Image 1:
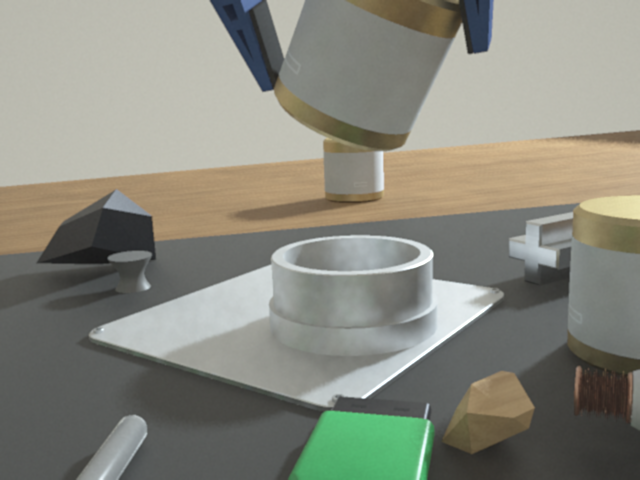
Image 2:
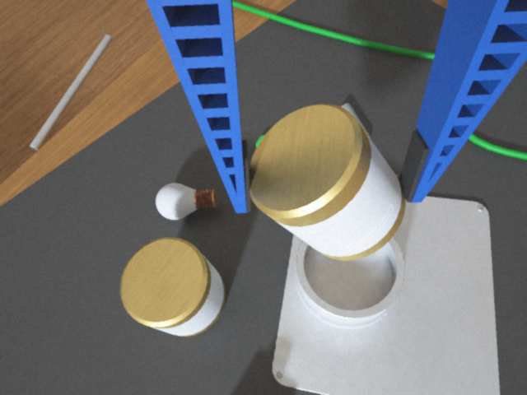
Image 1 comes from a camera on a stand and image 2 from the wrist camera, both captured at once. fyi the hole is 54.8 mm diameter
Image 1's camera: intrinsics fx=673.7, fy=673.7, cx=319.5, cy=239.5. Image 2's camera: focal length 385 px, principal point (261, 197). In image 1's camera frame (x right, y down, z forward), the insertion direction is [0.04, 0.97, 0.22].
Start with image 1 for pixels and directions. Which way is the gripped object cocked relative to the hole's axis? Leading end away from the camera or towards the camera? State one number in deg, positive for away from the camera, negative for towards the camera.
17

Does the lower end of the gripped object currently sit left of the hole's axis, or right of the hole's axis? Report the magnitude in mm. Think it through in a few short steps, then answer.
Leading end at (338, 118), hole at (351, 252)
Gap along the axis ≈ 53.4 mm
Pushed straight in, it lands at (343, 260)
Its miss has a component of 8.3 px left
Scale that way ≈ 2.56 px/mm
Offset = 8.3 / 2.56 = 3.2 mm
So: 3.2 mm left

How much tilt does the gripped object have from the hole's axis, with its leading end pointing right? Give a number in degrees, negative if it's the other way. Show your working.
Leading end at (338, 118)
30 mm back along its center line: (370, 40)
If it were straight, that would be at (336, 32)
The difference has a component of 34.0 px right
At about 2.86 px/mm, that's 34.0 / 2.86 = 11.9 mm
Its top leans asin(11.9 / 30) = 23° that way, so its leading end points left
So: -23

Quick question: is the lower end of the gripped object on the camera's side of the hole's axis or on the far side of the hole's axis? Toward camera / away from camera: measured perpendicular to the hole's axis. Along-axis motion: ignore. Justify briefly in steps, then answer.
Image 1: leading end at (338, 118), hole at (351, 252)
Image 2: leading end at (353, 210), hole at (349, 263)
Let g be the gap along the axis, d the offset away from image 1's camera, and s the offset to the right in image 1
s ≈ -3.2 mm
In image 1 it looks 49.2 mm out along the axis: 0.97 g + 0.24 d = 49.2
In image 2 it looks 24.9 mm out along the axis: 0.28 g - 0.69 d - 0.66 s = 24.9
Solving: g = 53.5 mm, d = -11.3 mm
So: Camera's side
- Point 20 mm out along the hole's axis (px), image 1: (350, 203)
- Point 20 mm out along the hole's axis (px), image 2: (352, 253)
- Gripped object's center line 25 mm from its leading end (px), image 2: (329, 187)
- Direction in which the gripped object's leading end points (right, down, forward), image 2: [0.57, 0.43, 0.70]
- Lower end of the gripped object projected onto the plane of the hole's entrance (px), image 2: (345, 245)

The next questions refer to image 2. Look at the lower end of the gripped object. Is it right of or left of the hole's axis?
Left

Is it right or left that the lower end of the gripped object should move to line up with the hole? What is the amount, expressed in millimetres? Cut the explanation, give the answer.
4.9 mm right
